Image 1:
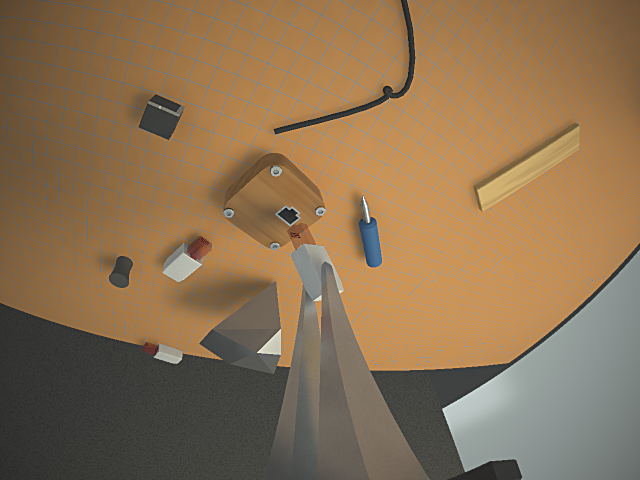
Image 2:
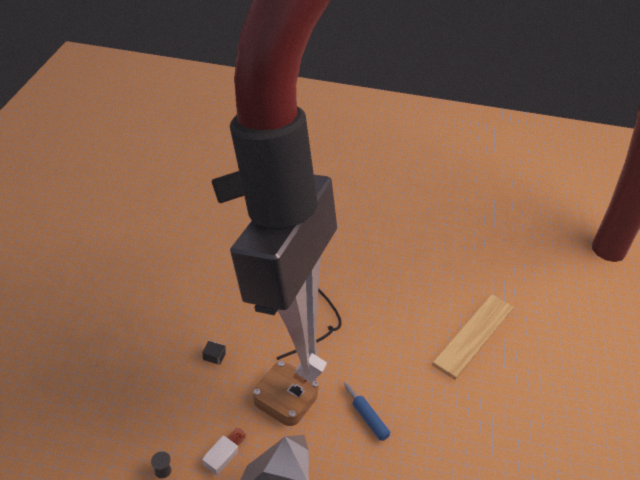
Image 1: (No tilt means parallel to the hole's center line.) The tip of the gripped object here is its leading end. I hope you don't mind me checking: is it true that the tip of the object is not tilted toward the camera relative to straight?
No
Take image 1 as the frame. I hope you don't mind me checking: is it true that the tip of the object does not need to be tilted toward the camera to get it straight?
Yes
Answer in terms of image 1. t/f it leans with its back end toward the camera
false
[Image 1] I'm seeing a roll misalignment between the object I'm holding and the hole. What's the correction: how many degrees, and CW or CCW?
11° CW
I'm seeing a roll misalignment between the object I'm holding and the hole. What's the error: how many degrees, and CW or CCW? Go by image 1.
11° CCW
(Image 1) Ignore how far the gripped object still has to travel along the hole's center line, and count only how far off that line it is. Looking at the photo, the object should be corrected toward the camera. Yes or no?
No
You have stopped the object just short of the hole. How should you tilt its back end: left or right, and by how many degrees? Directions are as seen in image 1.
Left, 12°
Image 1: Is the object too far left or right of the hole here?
right
